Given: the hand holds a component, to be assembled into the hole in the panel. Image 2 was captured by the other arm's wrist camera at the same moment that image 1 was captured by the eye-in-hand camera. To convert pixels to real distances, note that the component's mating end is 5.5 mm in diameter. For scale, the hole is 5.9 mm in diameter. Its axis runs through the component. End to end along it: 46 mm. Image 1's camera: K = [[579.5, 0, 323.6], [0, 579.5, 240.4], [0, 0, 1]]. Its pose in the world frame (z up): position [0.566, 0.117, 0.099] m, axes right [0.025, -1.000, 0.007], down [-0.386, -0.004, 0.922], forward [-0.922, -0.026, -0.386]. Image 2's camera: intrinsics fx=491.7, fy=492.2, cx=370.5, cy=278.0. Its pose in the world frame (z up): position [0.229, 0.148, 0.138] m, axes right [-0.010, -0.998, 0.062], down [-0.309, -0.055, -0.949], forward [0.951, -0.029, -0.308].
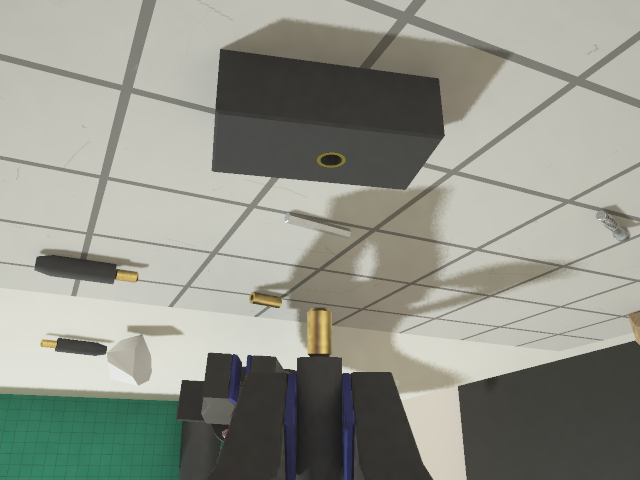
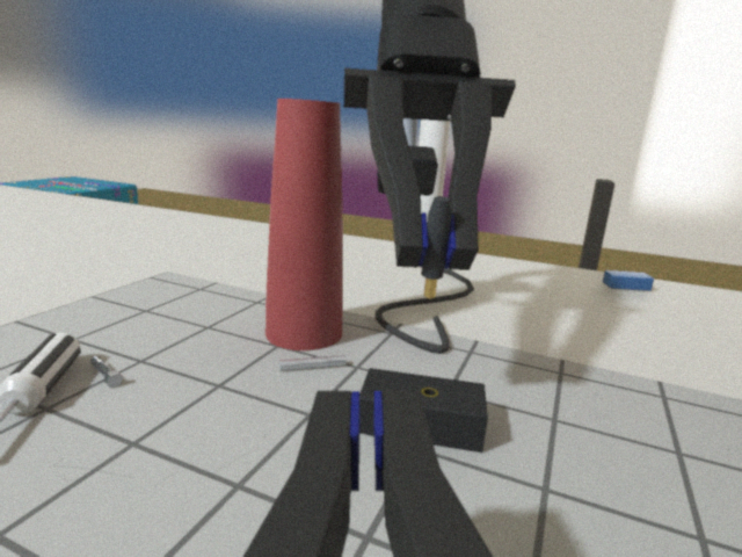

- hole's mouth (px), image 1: (331, 160)
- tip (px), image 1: (319, 308)
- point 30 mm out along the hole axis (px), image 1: (332, 264)
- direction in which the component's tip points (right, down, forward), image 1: [0.00, -0.97, 0.25]
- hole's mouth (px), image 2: (429, 392)
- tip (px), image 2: (429, 296)
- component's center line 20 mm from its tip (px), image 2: (434, 256)
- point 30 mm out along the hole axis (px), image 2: (436, 333)
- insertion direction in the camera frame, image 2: [-0.06, 0.95, 0.31]
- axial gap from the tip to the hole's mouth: 44.1 mm
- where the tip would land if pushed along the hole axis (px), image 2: (420, 382)
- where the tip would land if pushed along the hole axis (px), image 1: (319, 142)
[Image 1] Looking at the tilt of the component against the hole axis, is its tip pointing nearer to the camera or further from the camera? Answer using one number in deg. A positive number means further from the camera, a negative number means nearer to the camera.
-8
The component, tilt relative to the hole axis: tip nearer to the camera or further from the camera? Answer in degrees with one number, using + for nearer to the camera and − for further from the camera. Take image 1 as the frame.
8
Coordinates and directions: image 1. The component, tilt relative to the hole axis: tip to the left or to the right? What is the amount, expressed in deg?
1 degree right
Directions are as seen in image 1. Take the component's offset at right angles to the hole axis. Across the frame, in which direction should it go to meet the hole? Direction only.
right
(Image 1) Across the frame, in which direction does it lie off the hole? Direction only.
left
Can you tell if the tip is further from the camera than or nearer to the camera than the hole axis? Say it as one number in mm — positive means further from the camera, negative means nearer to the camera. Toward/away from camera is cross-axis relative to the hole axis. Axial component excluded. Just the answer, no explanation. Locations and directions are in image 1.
-8.8
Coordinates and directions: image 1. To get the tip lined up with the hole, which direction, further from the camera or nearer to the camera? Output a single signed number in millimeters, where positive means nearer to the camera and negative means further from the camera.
-8.8
